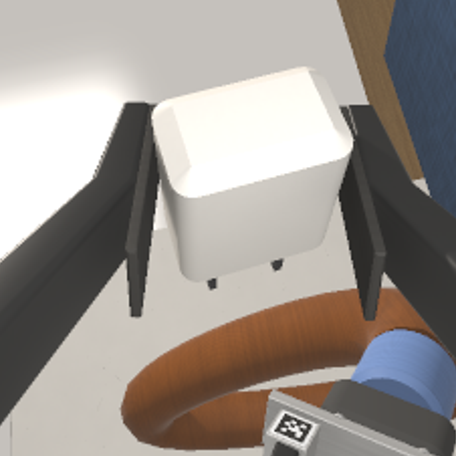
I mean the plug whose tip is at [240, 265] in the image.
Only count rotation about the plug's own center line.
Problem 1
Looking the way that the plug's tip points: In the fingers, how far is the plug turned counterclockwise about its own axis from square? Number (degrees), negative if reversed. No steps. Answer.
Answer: 17.5
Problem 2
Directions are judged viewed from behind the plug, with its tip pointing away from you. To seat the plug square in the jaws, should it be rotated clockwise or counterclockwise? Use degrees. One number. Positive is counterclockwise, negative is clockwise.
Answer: -17.5
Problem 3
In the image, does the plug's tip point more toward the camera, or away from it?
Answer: away
